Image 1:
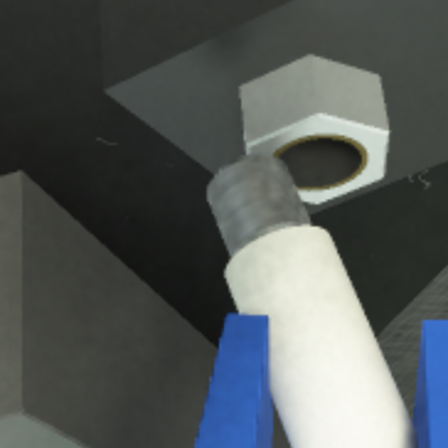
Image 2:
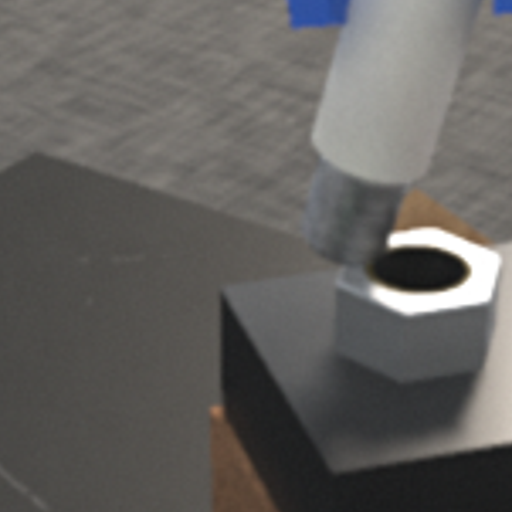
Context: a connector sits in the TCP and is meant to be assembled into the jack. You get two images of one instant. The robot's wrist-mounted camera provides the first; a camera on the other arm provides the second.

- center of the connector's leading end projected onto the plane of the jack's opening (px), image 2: (340, 255)
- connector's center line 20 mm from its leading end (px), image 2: (383, 106)
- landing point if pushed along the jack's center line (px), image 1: (242, 165)
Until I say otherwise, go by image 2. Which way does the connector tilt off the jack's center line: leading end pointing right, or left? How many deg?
left, 13.7 degrees
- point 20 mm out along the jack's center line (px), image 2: (427, 118)
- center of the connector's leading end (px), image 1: (243, 172)
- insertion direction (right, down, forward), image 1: [-0.14, -0.90, 0.42]
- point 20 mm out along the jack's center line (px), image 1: (336, 292)
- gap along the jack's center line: 1.1 mm
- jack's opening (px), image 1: (318, 163)
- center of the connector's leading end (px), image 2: (340, 247)
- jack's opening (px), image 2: (419, 269)
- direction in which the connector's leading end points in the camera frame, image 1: [-0.37, -0.85, 0.38]
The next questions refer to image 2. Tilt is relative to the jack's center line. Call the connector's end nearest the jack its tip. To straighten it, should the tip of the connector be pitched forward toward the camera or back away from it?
The tip should be pitched forward toward the camera.
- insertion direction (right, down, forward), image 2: [-0.02, 0.75, 0.66]
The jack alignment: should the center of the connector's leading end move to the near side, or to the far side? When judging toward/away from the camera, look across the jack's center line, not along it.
near side
